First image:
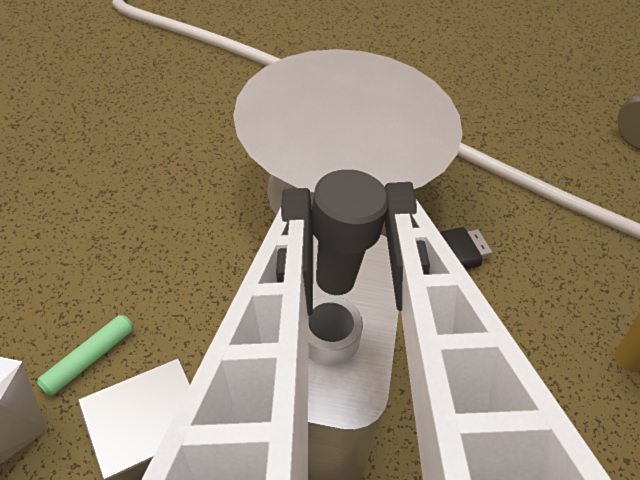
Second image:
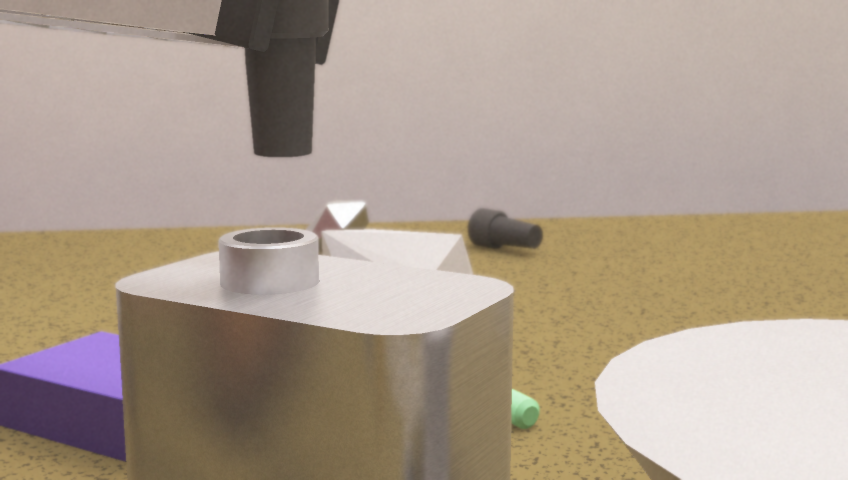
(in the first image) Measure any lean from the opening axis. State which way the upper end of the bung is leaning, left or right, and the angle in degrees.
Right, 2 degrees

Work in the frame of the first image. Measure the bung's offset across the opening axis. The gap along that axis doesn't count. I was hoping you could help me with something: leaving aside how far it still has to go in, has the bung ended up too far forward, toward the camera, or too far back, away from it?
back

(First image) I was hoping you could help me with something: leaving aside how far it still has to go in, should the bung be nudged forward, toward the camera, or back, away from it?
forward
